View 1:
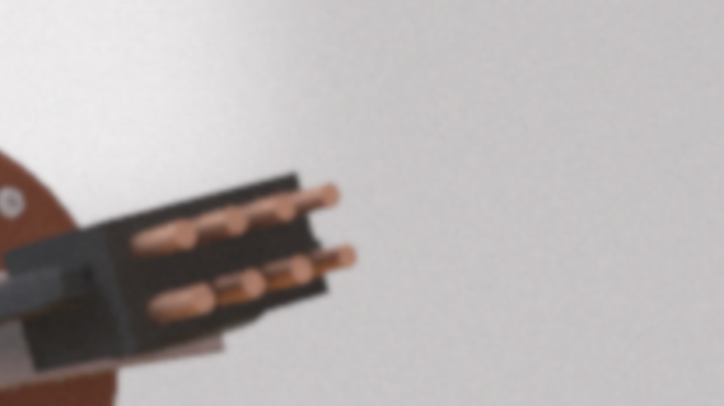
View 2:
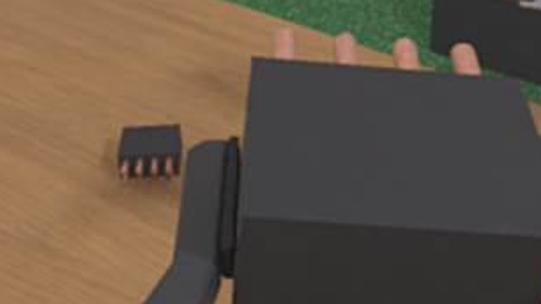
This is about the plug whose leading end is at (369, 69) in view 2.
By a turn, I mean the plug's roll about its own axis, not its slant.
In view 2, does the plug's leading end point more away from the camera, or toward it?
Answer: away

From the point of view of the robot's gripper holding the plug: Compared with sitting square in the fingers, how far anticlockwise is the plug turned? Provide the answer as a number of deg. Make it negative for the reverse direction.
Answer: -7

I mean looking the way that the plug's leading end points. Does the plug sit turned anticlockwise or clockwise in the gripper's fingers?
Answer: clockwise
